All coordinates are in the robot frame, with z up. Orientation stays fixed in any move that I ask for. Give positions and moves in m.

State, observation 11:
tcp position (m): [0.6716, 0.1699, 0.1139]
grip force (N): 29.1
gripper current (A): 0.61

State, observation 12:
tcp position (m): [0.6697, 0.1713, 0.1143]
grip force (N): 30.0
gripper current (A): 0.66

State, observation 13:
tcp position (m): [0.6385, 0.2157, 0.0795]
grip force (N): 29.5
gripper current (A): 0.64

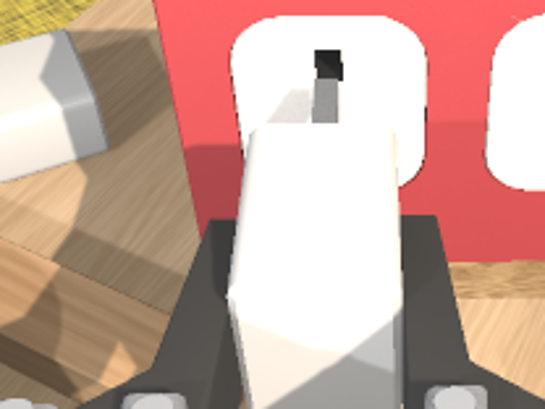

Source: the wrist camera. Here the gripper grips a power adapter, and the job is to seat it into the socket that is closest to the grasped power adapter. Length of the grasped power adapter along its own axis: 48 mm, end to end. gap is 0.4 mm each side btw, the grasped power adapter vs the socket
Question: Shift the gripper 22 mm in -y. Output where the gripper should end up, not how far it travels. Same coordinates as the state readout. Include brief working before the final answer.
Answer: Now at [0.6385, 0.2157, 0.0795]
Move by [0.0000, -0.0220, 0.0000]
x: 0.6385 + 0.0000 = 0.6385
y: 0.2157 - 0.0220 = 0.1937
z: 0.0795 + 0.0000 = 0.0795
Answer: [0.6385, 0.1937, 0.0795]
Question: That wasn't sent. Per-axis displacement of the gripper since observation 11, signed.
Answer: [-0.0331, 0.0458, -0.0344]
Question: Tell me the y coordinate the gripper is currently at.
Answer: 0.2157
